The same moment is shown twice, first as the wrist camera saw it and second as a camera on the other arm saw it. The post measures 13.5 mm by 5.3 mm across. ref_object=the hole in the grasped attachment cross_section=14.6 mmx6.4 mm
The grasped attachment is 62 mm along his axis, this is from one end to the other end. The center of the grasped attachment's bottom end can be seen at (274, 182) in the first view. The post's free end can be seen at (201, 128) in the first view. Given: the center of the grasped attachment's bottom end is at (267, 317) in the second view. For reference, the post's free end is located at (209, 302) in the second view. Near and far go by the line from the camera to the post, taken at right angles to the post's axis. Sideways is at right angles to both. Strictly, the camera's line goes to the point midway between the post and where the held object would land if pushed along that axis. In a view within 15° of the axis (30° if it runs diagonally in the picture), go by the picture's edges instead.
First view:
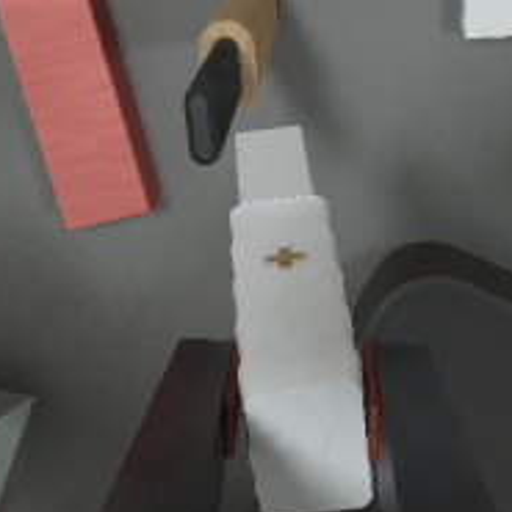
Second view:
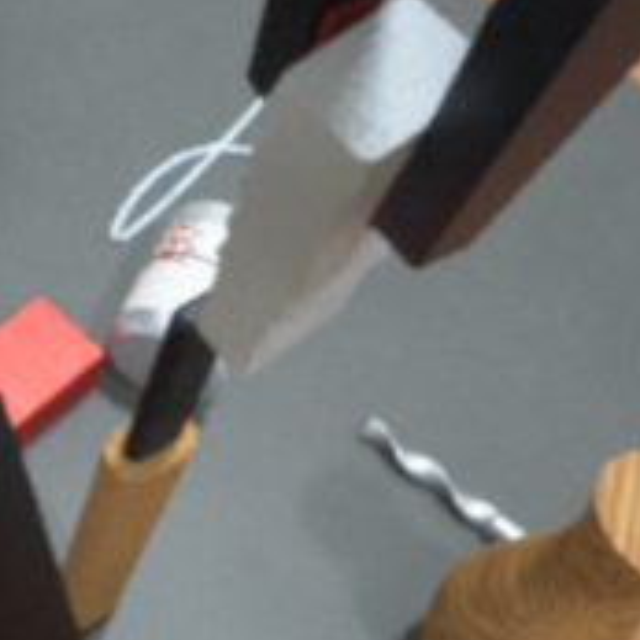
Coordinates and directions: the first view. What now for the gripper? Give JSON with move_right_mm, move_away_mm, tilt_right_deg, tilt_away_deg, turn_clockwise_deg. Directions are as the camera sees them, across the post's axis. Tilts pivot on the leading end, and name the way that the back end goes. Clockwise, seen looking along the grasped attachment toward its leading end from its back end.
{"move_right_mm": -13.4, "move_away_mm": -0.2, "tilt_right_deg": -9, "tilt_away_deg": -8, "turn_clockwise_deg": 1}
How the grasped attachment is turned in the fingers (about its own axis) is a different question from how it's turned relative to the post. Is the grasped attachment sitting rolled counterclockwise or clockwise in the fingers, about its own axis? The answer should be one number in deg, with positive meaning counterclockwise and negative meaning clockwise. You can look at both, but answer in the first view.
6.6
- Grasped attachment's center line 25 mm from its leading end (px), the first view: (285, 268)
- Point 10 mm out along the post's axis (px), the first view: (194, 143)
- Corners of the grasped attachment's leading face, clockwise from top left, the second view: (193, 326), (293, 257), (342, 309), (240, 381)
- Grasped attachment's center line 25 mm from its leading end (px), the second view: (305, 242)
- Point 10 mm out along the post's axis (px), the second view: (224, 267)
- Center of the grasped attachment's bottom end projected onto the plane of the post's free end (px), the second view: (237, 376)
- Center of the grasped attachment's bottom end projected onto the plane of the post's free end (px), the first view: (279, 152)
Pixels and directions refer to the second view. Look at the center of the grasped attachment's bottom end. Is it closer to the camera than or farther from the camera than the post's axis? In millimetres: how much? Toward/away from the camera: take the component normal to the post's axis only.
10.5 mm closer
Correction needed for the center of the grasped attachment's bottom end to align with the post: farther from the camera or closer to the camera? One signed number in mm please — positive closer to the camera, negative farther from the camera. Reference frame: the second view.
-10.5
